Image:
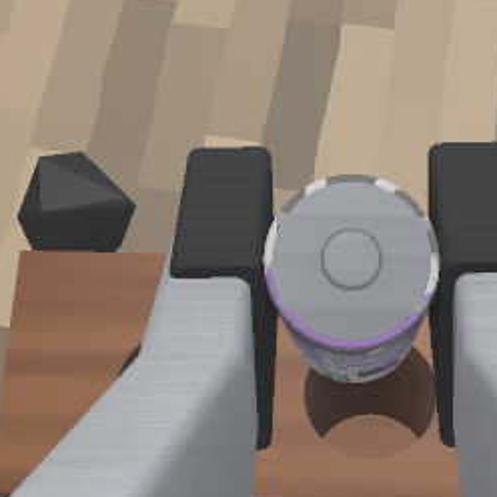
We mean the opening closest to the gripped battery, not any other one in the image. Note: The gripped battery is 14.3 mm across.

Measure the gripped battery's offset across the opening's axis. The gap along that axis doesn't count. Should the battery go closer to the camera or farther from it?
Closer
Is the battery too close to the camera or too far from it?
Too far
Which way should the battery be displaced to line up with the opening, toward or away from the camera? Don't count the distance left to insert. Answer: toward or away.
toward
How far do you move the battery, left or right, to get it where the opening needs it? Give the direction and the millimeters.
1.9 mm right
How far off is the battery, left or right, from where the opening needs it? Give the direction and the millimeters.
1.9 mm left
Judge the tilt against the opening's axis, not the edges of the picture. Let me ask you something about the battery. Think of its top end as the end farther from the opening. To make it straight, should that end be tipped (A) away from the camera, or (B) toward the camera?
A
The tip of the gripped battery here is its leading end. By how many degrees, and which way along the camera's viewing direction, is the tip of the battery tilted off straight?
17° away from the camera
